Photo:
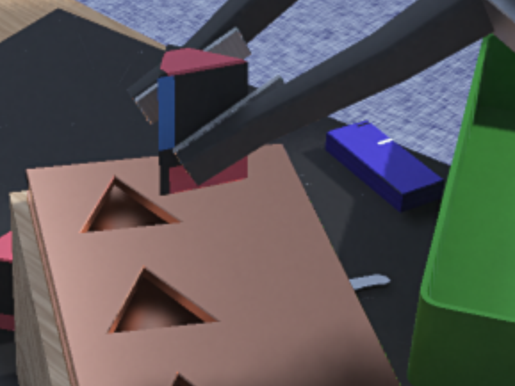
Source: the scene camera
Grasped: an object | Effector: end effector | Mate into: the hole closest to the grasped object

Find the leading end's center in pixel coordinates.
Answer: [191, 178]
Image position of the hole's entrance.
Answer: [156, 305]
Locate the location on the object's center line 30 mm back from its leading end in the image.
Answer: [190, 84]
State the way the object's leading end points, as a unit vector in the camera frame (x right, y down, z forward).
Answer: [0.06, 0.92, 0.40]
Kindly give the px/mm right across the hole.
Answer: 3.2
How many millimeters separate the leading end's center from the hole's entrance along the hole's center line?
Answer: 50 mm
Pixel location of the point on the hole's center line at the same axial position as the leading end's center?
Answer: [160, 178]
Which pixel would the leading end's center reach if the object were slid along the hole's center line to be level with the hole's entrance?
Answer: [185, 306]
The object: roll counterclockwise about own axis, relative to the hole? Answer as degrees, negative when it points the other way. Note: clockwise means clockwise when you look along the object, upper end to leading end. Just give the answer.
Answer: 13
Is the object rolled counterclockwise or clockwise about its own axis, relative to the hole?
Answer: counterclockwise
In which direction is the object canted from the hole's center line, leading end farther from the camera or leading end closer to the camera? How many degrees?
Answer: closer, 12°
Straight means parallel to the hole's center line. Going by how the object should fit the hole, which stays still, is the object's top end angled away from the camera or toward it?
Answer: The top end is angled 12 degrees away from the camera.
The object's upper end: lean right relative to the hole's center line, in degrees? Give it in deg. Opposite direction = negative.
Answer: -2
